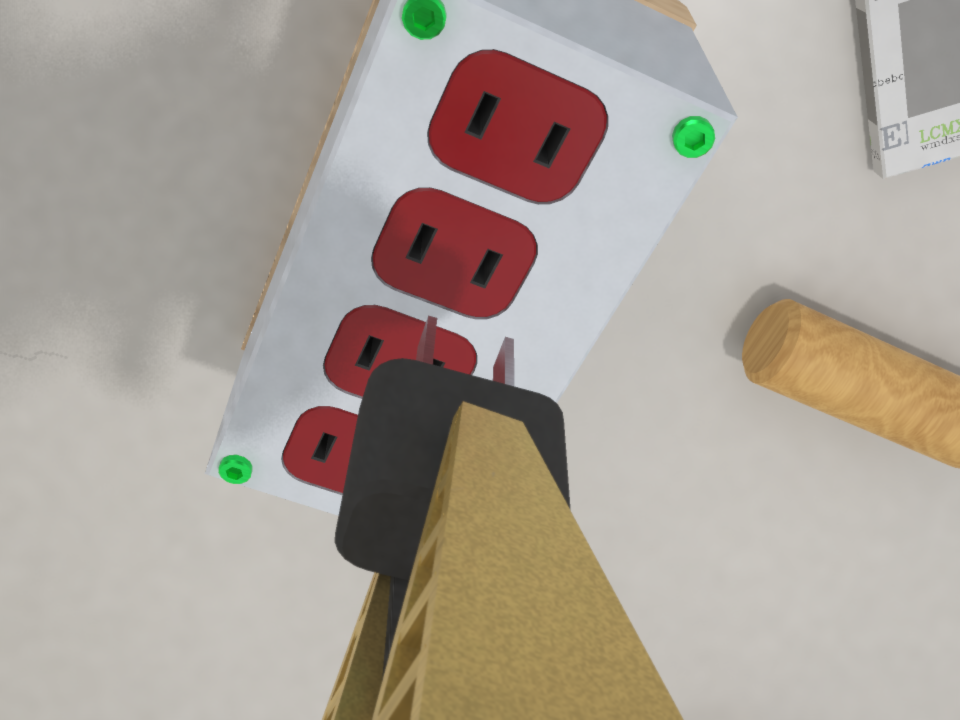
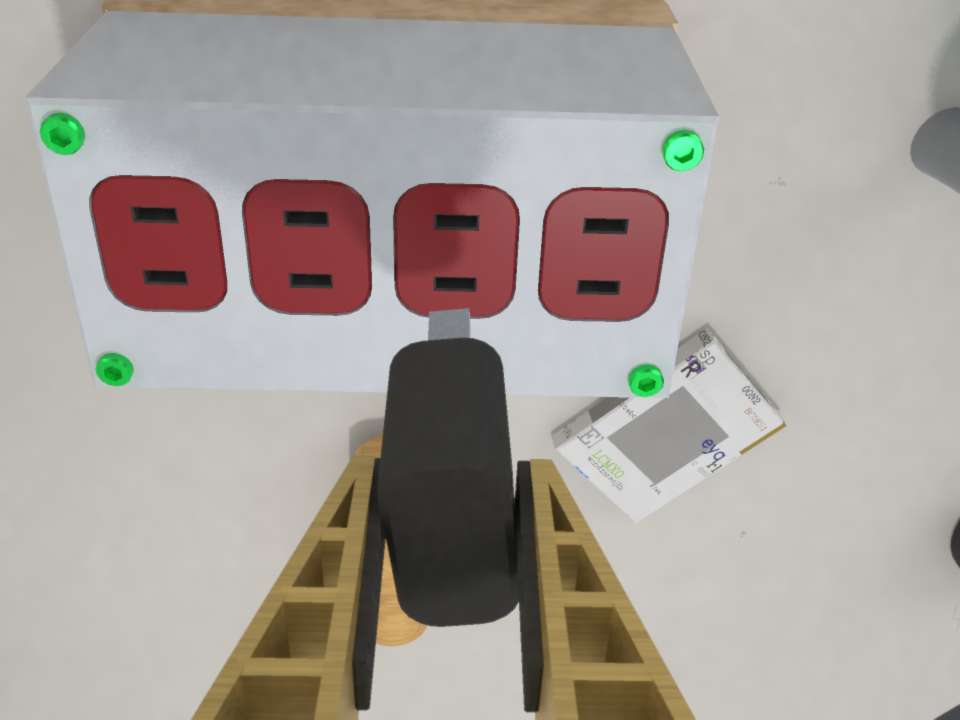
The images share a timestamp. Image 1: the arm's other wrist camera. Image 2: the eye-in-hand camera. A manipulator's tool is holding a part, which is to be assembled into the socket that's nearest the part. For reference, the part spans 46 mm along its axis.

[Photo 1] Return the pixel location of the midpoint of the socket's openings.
(454, 256)

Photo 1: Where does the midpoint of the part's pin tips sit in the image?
(465, 341)

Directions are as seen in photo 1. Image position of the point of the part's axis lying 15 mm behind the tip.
(462, 398)

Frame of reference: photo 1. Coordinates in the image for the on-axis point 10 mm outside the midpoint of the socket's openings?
(453, 285)

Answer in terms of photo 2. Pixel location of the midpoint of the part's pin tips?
(453, 346)

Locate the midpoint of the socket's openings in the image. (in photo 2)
(455, 253)

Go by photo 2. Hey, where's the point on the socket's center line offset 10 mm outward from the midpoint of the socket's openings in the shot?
(455, 283)

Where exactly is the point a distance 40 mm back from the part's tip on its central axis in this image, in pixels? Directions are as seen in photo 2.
(451, 518)

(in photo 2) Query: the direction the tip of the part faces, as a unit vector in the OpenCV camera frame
[-0.02, -0.56, 0.83]

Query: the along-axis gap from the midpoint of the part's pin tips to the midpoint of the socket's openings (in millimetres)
25.2 mm

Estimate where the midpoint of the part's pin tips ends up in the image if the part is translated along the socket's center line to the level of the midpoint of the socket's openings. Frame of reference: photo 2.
(455, 266)

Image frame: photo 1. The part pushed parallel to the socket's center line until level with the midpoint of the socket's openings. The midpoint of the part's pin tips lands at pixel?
(467, 261)

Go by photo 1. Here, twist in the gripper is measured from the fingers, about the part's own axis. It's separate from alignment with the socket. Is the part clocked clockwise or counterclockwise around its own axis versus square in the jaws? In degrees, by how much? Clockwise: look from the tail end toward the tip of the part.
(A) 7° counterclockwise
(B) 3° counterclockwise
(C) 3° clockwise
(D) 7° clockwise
A

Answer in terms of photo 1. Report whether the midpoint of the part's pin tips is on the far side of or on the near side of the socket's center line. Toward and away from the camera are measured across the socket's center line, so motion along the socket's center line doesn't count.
Far side

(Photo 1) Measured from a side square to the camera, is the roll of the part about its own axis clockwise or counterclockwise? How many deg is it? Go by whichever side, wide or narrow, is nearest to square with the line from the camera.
Clockwise, 14°

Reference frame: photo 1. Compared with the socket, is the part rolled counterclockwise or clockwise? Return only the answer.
Counterclockwise

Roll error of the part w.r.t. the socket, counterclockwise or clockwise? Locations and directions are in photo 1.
Counterclockwise

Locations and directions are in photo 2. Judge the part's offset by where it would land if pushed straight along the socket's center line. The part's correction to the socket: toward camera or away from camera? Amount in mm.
Toward camera, 2.6 mm.

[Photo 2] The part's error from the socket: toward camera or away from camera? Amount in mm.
Away from camera, 2.6 mm.

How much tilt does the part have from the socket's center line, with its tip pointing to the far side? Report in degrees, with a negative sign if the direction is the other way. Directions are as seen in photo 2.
+2

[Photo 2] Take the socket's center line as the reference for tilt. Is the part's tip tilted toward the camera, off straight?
No.
